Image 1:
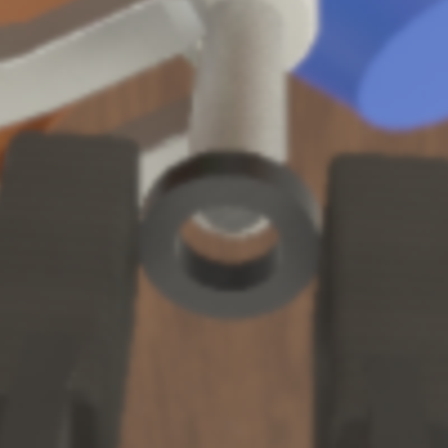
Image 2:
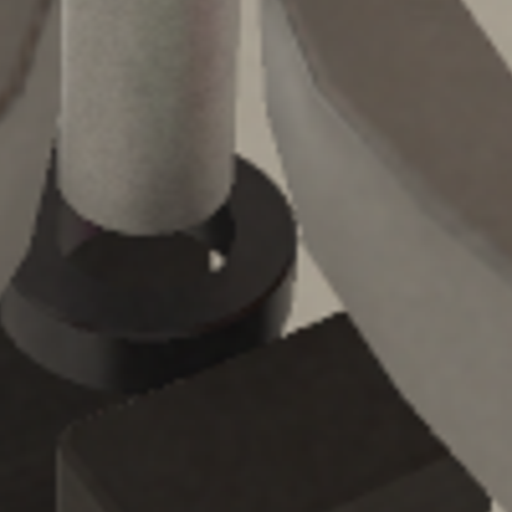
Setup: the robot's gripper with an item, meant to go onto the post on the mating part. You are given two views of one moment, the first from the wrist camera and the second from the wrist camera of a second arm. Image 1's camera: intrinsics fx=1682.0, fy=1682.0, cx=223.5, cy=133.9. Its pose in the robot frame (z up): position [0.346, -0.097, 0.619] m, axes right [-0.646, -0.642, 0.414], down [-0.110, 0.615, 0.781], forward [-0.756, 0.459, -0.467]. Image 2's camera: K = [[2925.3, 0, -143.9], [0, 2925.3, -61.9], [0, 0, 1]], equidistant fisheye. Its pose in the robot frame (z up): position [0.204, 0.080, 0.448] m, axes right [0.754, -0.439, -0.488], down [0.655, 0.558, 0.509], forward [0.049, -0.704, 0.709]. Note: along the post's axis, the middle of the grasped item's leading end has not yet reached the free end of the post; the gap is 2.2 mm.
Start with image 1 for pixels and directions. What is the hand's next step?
It's lined up and straight, so slide it straight on.
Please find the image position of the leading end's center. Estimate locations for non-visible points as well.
(230, 220)
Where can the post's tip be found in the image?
(232, 206)
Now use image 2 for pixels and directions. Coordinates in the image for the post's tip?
(144, 195)
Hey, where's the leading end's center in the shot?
(145, 227)
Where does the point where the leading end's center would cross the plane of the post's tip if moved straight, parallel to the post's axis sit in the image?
(146, 196)
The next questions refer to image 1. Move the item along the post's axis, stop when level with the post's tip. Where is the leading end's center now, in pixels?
(231, 205)
